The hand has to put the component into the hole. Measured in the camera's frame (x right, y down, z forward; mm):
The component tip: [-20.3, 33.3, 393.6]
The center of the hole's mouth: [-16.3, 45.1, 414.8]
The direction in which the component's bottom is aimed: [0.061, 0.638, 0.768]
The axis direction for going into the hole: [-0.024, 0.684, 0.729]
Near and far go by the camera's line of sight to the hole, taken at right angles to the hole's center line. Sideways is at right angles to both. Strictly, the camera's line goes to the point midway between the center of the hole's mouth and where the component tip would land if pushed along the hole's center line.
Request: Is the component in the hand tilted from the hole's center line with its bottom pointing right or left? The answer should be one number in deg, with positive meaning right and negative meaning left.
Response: +5
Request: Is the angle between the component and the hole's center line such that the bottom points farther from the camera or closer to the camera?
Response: farther
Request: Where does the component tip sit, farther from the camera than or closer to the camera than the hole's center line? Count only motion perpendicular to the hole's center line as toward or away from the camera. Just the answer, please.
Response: closer
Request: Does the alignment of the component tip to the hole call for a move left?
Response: no
